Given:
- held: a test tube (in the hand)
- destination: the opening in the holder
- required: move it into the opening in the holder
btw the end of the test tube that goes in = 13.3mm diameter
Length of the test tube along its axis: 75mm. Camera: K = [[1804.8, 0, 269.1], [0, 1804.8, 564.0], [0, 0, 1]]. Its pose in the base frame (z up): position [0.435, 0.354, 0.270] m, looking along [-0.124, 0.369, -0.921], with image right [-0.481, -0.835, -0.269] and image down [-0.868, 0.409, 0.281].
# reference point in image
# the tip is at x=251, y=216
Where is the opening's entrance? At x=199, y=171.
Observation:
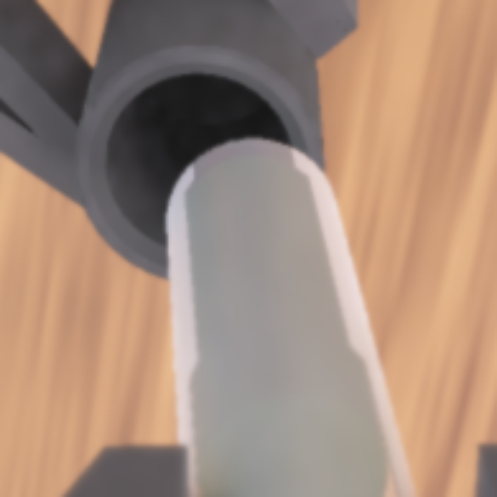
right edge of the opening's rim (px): x=294, y=176
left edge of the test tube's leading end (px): x=175, y=214
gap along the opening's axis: 9.9 mm
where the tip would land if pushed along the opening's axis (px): x=252, y=170
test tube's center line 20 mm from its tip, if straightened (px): x=249, y=330
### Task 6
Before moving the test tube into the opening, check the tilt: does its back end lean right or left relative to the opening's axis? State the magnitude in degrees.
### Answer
right, 3.8°
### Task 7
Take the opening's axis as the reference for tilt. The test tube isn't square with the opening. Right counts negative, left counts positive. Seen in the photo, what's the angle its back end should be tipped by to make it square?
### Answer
3.8°
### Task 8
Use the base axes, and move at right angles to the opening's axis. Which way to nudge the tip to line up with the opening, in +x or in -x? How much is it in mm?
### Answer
+x, 2.0 mm
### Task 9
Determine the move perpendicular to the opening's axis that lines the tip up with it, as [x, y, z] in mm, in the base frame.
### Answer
[2.0, 3.7, 1.2]
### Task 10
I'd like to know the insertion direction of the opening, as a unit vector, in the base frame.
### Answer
[0.38, 0.08, -0.92]
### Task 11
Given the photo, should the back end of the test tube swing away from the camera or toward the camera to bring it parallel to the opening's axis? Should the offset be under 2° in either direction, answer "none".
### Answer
none
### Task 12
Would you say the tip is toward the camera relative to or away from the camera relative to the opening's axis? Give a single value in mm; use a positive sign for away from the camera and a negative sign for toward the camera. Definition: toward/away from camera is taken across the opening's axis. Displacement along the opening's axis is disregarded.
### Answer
-0.3
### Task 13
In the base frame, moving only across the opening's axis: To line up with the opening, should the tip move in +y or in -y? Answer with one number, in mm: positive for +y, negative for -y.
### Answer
3.7
